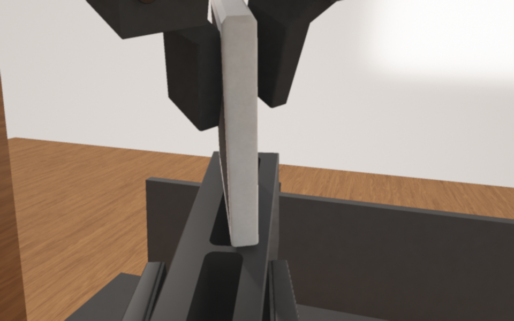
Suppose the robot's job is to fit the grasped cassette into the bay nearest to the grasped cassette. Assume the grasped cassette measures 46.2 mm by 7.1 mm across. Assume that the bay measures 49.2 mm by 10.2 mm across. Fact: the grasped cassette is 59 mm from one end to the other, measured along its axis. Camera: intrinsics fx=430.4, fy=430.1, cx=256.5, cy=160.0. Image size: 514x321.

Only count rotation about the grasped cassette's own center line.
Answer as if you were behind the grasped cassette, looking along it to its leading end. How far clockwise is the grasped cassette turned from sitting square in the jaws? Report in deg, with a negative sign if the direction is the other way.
29.2
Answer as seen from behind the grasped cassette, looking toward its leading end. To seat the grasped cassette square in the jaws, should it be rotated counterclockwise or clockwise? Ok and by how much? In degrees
29.2° counterclockwise
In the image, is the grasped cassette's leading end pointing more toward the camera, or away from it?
Away
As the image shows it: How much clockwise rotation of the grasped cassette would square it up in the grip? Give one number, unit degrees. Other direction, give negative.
-29.2
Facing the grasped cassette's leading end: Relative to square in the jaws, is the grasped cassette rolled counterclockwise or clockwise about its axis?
Counterclockwise
